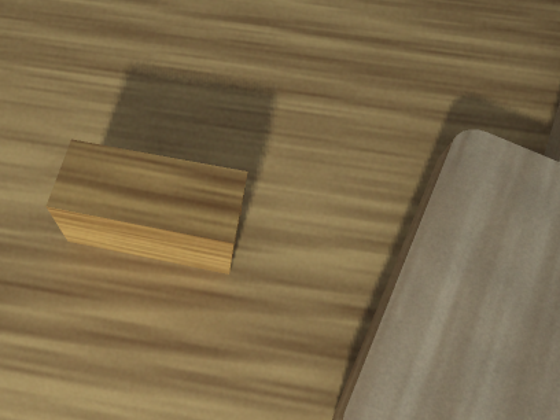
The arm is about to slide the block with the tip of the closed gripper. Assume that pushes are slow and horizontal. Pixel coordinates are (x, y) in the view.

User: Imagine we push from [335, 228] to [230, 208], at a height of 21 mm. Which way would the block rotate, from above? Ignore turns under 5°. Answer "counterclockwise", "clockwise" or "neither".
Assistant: neither
